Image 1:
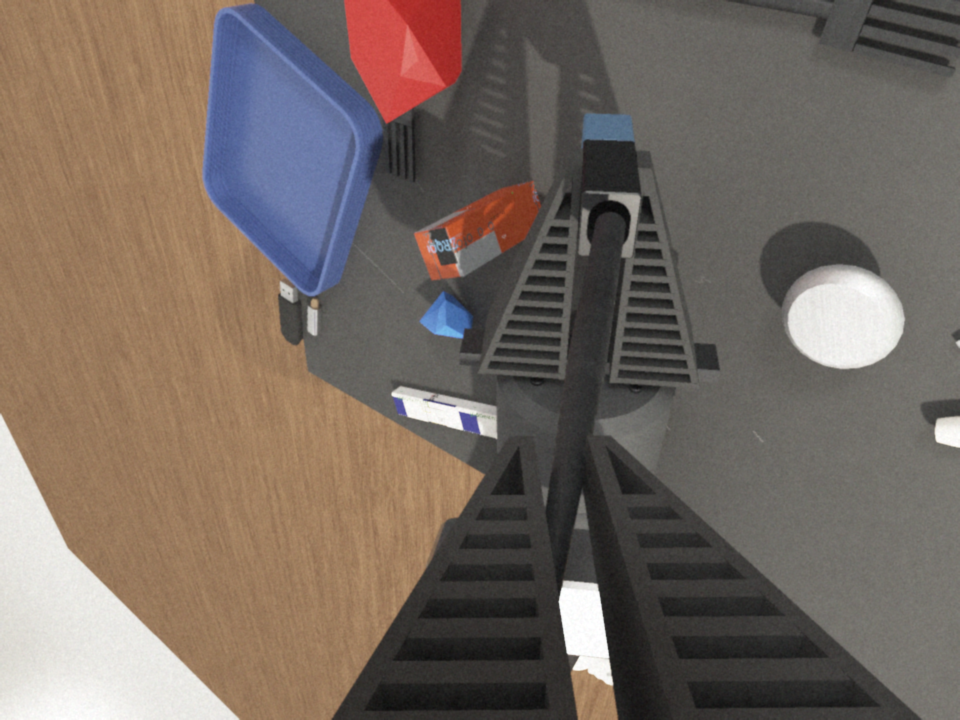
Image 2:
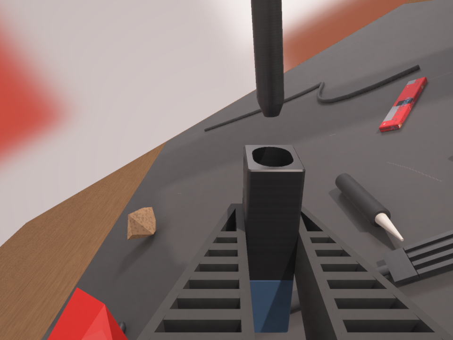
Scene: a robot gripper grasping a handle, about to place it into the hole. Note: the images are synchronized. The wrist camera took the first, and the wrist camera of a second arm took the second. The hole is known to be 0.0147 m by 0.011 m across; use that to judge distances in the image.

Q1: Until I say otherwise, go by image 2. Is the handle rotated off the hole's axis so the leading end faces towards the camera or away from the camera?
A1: away
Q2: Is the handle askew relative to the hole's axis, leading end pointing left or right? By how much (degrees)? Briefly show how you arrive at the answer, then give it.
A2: Leading end at (271, 113)
20 mm back along its center line: (267, 37)
If it were straight, that would be at (275, 37)
The difference has a component of 7.7 px left
At about 3.95 px/mm, that's 7.7 / 3.95 = 1.9 mm
Its rear end leans asin(1.9 / 20) = 5° that way, so its leading end points right
So: 5° right
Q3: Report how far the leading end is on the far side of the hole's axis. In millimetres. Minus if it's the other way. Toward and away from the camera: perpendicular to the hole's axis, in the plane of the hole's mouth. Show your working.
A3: Image 2: leading end at (271, 113), hole at (272, 156)
Image 1: leading end at (610, 224), hole at (608, 226)
Let g be the gap along the axis, d the offset away from image 2's camera, and s the offset to the right in image 2
s ≈ -1.0 mm
In image 2 it looks 11.8 mm out along the axis: 0.93 g + 0.38 d = 11.8
In image 1 it looks -0.3 mm out along the axis: 0.46 g - 0.85 d + 0.25 s = -0.3
Solving: g = 10.4 mm, d = 5.7 mm
So: 5.7
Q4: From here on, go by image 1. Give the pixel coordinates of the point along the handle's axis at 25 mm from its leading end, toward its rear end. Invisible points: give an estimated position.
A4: (601, 279)
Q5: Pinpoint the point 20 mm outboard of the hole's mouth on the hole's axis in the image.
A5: (610, 265)
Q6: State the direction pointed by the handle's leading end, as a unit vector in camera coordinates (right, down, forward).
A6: [0.22, -0.62, 0.76]
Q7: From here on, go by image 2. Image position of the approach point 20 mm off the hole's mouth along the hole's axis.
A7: (276, 82)
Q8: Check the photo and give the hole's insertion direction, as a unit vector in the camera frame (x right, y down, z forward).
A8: [0.00, 0.91, 0.42]
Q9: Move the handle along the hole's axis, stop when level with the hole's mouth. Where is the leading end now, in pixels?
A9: (269, 148)
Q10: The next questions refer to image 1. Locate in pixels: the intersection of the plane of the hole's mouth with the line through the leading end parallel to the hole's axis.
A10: (609, 205)
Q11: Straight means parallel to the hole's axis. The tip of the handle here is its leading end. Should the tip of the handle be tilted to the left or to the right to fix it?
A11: The tip should be tilted to the left.
